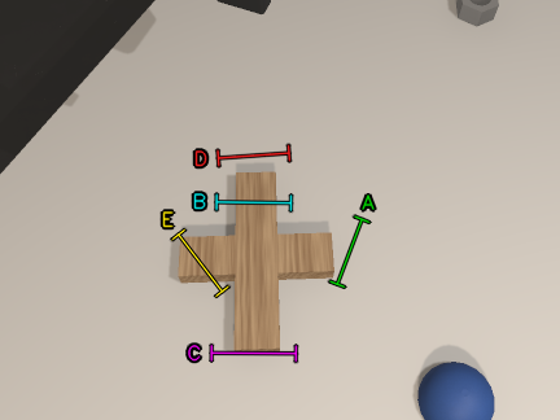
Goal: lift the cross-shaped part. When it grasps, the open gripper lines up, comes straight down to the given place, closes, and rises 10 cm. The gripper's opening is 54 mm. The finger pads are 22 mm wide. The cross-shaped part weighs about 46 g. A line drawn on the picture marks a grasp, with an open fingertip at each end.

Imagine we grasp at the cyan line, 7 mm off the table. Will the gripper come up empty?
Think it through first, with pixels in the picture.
Open fingertips: (216, 202) and (290, 203)
Way in: clear.
The fingers overlap it by 6 mm from their tips.
Width at the pads: 29 mm
Once gripped, the pads press on it head-on.
Weight: about 46 g
Center of mass: (256, 257), 44 mm horizontally from the middle of where it's gripped
The pads can hold that.
Answer: No
